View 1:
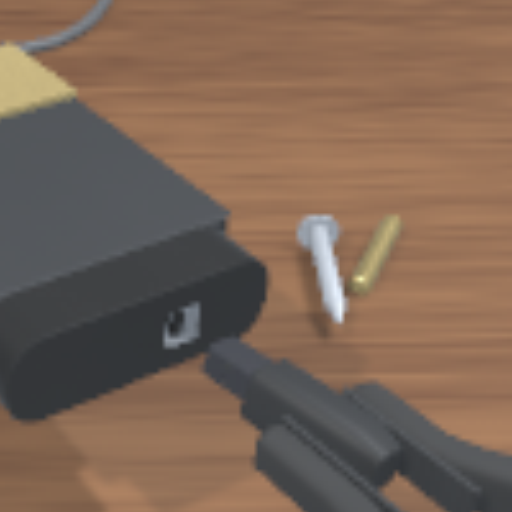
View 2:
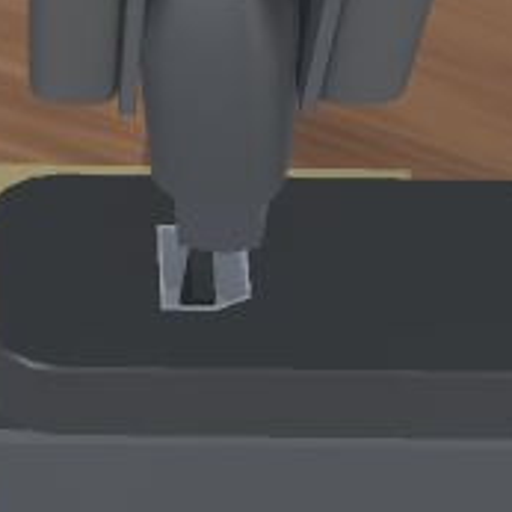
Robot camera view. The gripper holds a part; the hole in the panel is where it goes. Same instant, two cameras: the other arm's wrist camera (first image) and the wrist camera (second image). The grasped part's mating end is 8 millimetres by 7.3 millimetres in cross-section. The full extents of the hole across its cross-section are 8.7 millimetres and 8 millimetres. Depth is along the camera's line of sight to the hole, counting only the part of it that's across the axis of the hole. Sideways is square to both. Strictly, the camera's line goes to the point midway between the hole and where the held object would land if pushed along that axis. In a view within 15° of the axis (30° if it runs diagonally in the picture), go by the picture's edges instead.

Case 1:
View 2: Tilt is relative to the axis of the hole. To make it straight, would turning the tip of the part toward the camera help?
Yes
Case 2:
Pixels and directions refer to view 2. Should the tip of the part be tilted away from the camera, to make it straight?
No
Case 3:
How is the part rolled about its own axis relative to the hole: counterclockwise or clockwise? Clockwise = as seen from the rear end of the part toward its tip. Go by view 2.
clockwise
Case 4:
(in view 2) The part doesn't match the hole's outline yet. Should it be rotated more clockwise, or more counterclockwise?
It should be rotated more counterclockwise.
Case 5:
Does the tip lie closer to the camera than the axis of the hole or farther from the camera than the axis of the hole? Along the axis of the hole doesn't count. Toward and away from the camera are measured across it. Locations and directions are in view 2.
closer
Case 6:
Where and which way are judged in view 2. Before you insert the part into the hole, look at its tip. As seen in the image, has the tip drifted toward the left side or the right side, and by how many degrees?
The right side, 7 degrees
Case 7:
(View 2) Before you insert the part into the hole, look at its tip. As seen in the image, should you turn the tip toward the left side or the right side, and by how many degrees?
The left side, 7 degrees
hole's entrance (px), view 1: [181, 326]
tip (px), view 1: [216, 355]
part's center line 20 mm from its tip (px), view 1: [296, 410]
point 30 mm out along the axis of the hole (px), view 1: [281, 415]
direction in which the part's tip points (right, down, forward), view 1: [-0.59, -0.45, 0.68]
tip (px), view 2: [225, 216]
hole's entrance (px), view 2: [203, 267]
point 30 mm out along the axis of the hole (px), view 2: [241, 89]
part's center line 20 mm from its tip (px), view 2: [221, 94]
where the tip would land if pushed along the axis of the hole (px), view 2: [211, 279]
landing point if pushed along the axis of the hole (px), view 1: [179, 322]
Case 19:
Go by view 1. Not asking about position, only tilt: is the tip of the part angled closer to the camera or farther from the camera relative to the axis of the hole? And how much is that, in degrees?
4° closer
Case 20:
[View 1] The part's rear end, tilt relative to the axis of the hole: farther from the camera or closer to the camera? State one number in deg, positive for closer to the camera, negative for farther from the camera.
-4
